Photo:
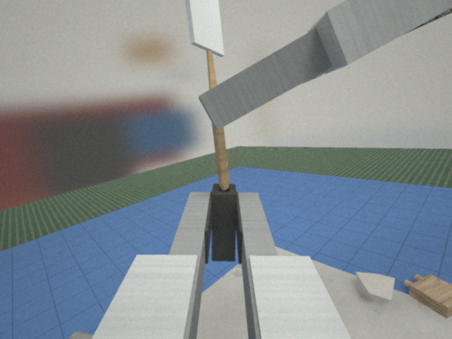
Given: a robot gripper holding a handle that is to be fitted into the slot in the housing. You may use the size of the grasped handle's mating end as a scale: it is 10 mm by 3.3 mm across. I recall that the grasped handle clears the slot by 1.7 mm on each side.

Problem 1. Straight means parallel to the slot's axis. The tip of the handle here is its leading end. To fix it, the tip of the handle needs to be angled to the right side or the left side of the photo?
It needs to be angled to the left side.

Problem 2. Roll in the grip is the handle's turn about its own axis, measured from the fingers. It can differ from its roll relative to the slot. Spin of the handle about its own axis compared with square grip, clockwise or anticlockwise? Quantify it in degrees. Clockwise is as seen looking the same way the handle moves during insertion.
Unclear from this view: somewhere between 35.0° clockwise and 6.0° clockwise. I'd look again from closer, or from another side.

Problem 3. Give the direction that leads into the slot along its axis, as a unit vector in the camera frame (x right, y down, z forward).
[-0.01, 0.97, 0.22]

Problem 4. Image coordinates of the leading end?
(225, 189)

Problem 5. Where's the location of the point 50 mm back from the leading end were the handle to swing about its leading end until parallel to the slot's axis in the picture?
(226, 102)

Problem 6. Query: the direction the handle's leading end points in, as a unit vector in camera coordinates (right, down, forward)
[0.11, 0.98, 0.18]

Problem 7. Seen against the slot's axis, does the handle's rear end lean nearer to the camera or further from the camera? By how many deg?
Further, 2.7°

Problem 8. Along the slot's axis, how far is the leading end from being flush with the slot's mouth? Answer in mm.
1 mm

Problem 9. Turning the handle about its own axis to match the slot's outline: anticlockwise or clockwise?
Anticlockwise

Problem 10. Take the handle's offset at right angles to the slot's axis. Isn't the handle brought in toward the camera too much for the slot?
Yes

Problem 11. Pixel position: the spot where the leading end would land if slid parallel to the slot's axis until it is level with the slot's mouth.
(225, 191)
